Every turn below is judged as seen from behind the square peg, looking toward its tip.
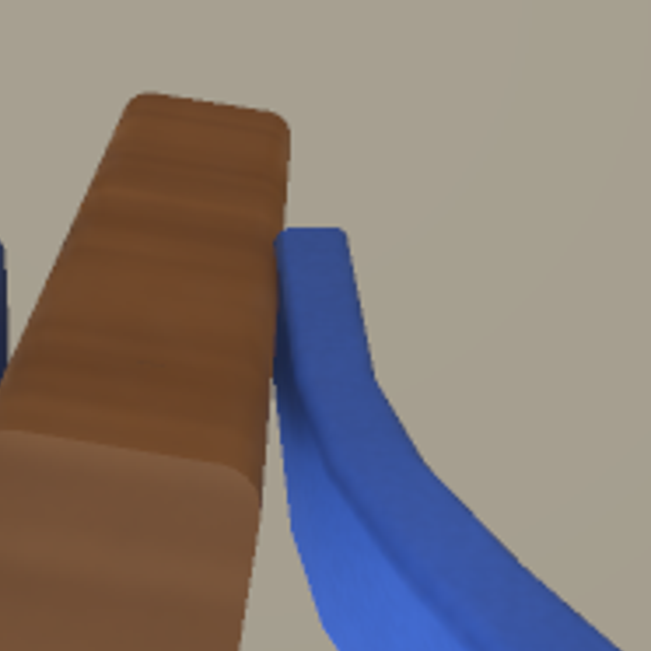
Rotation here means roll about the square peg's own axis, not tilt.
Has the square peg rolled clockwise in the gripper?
Yes
